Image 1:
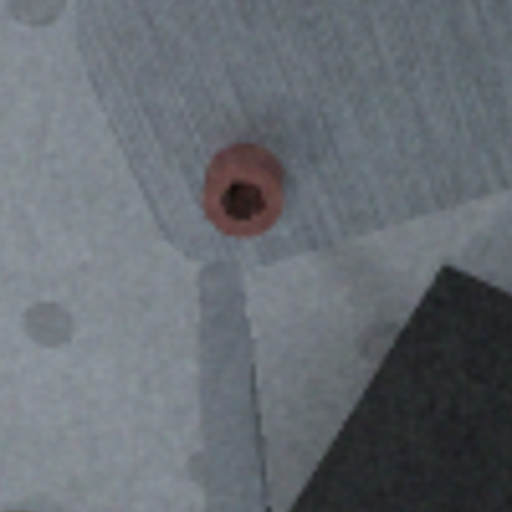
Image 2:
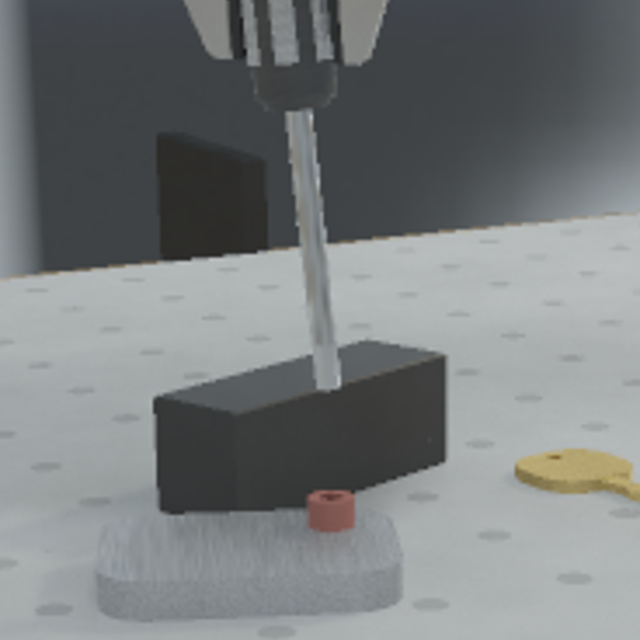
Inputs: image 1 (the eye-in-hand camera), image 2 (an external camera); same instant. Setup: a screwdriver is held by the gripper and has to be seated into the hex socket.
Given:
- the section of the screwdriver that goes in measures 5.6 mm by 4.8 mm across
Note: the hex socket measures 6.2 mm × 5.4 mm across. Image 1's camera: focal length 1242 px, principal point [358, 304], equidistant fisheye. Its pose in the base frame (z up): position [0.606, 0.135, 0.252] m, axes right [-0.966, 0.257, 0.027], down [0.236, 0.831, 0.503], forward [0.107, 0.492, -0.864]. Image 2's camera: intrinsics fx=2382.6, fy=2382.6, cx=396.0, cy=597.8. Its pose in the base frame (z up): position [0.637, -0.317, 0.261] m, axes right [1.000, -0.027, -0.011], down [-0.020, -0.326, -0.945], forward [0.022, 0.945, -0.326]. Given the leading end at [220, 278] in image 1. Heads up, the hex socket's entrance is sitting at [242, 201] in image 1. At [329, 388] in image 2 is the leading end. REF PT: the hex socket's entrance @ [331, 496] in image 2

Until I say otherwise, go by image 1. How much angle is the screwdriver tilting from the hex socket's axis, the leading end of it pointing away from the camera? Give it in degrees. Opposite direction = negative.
-1
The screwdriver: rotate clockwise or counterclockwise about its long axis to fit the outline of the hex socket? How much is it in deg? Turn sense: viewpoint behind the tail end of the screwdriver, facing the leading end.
Unclear from this view: probably between 7 degrees counterclockwise and 38 degrees counterclockwise. I'd look again from closer, or from another side.
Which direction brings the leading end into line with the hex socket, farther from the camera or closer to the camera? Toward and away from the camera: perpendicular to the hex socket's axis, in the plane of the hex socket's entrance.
farther
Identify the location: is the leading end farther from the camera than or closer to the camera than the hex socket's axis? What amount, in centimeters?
0.27 cm closer
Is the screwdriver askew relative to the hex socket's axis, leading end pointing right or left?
left
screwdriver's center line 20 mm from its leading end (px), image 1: [228, 386]
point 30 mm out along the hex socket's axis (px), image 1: [226, 321]
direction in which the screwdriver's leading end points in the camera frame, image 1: [-0.13, -0.54, 0.83]
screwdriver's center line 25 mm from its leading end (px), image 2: [316, 276]
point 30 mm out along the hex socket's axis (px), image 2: [328, 366]
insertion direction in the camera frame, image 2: [0.01, 0.95, 0.33]
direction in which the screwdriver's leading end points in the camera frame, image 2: [0.10, 0.96, 0.26]
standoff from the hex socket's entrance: 2.57 cm
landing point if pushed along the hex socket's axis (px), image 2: [331, 500]
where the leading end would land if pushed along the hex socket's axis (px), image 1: [234, 180]
